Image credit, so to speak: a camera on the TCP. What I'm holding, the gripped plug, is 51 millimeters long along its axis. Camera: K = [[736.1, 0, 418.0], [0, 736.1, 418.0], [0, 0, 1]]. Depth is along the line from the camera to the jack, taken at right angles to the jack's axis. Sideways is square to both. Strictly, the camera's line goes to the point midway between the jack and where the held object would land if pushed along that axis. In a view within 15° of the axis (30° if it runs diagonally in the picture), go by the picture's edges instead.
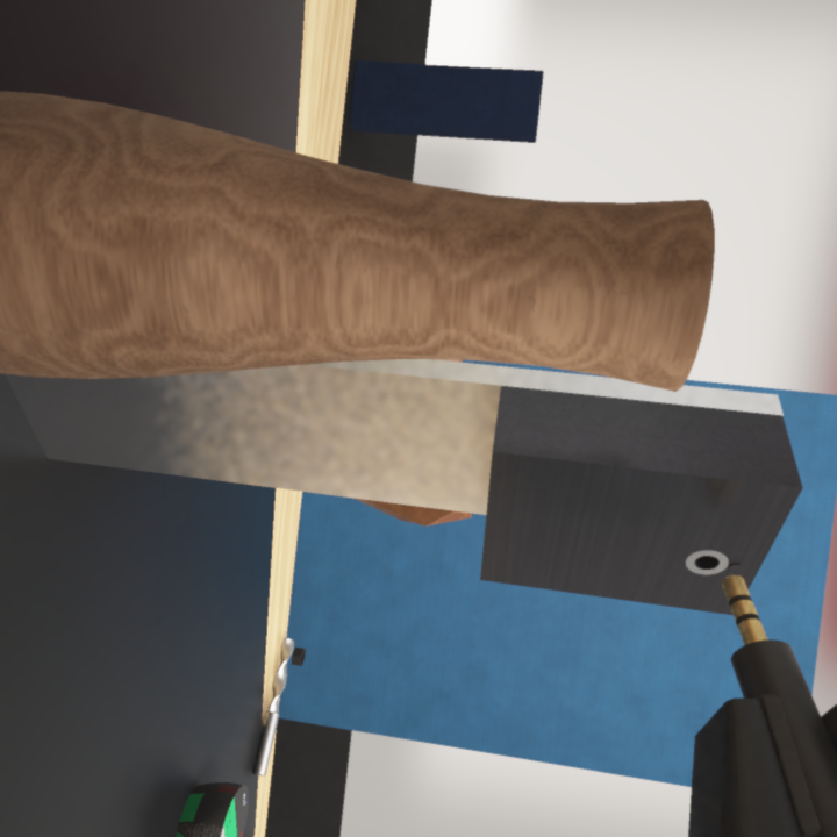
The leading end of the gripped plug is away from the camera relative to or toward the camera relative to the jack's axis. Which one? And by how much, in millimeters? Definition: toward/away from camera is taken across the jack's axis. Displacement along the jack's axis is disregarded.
toward, 6.7 mm
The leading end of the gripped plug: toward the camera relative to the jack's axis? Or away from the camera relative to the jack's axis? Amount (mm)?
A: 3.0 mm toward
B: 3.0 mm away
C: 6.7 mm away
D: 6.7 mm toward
D
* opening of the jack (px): (706, 562)
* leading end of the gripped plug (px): (731, 579)
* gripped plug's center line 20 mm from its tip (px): (775, 693)
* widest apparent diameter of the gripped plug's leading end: 16 px
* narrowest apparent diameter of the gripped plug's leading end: 8 px
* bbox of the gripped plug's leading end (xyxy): [724, 574, 739, 583]
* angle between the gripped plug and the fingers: 8°
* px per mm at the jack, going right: 5.9
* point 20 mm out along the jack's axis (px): (721, 664)
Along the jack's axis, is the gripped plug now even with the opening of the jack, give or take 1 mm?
no
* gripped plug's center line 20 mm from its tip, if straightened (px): (750, 693)
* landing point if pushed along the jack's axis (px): (724, 537)
